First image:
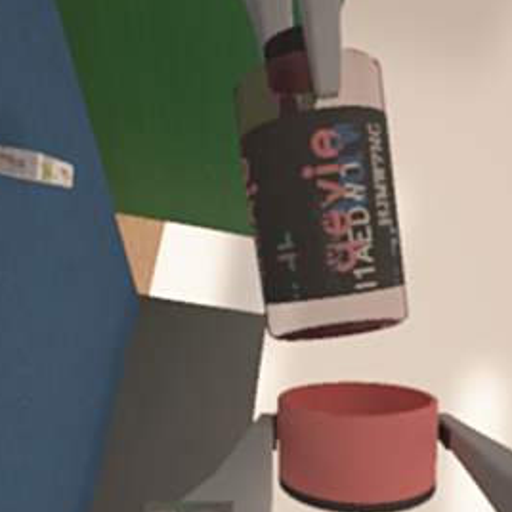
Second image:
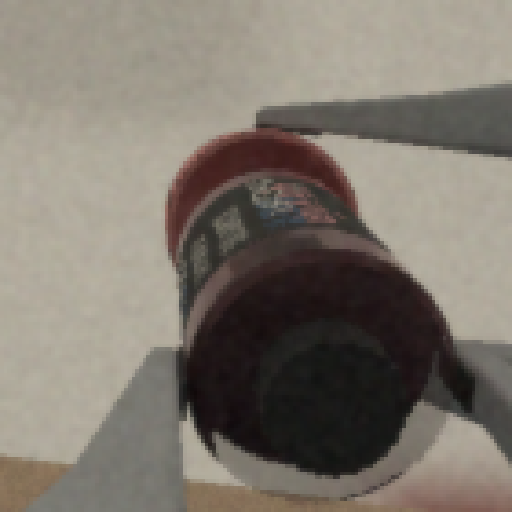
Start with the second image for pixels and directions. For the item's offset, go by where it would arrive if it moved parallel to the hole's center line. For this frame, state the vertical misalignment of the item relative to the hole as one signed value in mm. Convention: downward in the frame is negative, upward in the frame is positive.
-6.6 mm
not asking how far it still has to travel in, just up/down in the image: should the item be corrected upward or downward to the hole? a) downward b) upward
b
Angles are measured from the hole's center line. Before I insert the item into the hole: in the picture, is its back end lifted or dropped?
Dropped
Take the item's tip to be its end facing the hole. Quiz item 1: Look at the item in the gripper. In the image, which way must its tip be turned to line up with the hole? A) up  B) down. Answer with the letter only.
B
